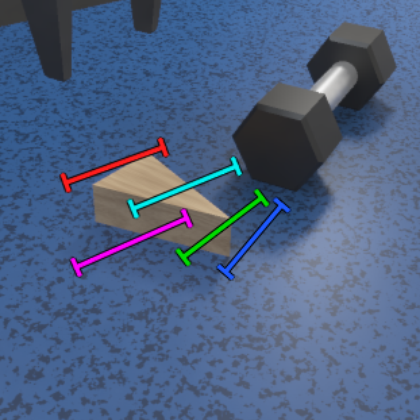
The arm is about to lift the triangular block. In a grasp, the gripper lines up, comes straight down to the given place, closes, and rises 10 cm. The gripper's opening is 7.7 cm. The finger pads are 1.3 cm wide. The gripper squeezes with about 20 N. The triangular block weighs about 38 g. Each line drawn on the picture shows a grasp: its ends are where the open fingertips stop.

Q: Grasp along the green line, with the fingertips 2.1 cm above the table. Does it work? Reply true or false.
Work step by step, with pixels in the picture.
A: Open fingertips: [183, 257] and [261, 197]
Way in: clear.
The fingers overlap it by 0.7 cm from their tips.
Width at the pads: 0.6 cm
Once gripped, the pads press on it about 15° from head-on.
Weight: about 38 g
Center of mass: [156, 202], 5.3 cm horizontally from the middle of where it's gripped
The pads can hold that.
Answer: true
